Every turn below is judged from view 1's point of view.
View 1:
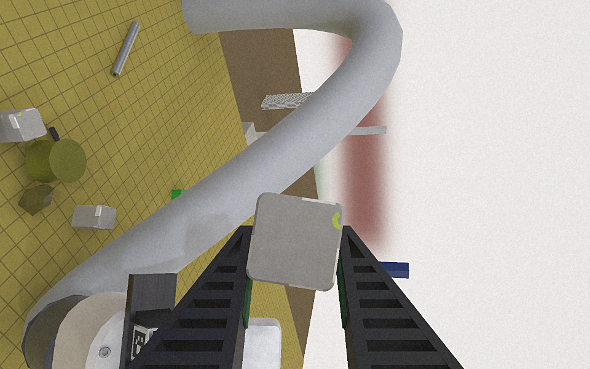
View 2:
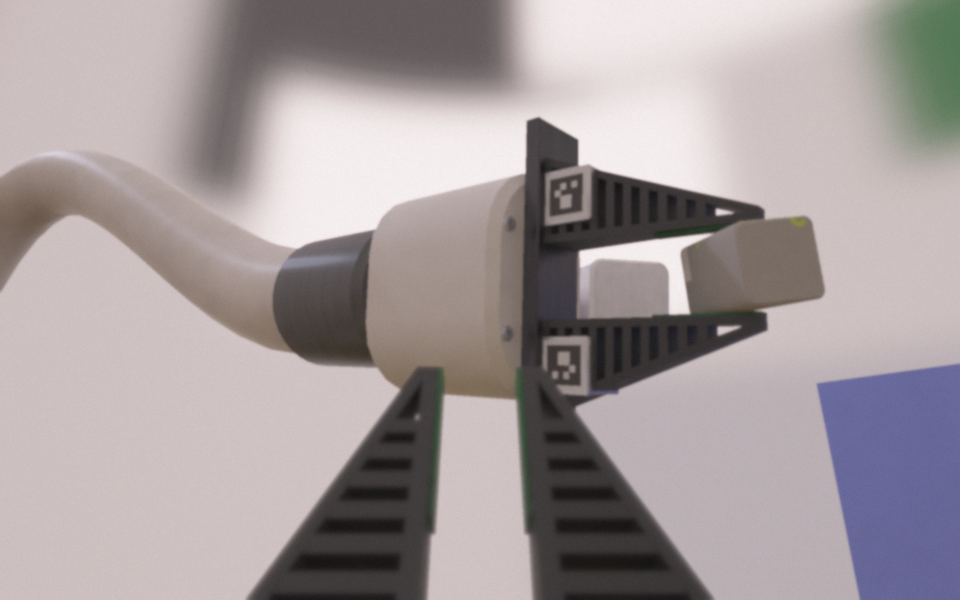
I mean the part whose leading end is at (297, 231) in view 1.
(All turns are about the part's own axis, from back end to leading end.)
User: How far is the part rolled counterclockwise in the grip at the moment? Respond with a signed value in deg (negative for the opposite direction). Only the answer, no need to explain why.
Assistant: -9
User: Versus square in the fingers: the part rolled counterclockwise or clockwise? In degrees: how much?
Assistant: 9 degrees clockwise
